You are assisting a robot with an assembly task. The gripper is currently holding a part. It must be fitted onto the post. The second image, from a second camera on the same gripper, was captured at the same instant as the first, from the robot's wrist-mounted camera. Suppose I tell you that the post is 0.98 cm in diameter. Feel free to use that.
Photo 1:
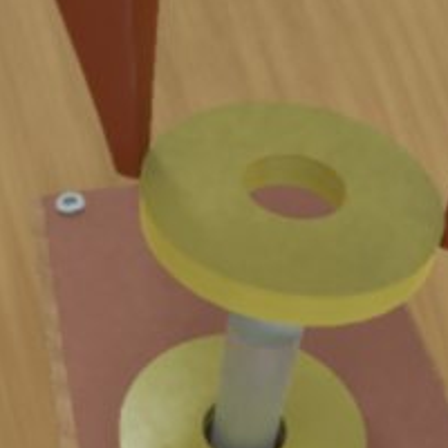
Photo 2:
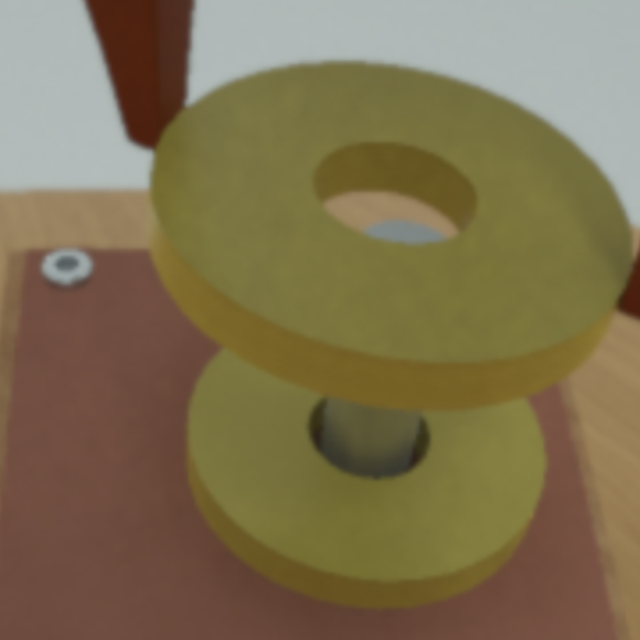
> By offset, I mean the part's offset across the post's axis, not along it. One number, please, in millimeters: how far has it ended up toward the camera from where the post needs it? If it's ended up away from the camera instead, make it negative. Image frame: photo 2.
+10.0 mm
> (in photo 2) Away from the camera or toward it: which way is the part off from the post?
toward
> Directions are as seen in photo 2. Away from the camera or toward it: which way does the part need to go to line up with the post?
away
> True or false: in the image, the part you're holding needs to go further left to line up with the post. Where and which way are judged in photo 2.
False
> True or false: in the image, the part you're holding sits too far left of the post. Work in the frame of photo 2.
True
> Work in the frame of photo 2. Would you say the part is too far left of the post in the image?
Yes
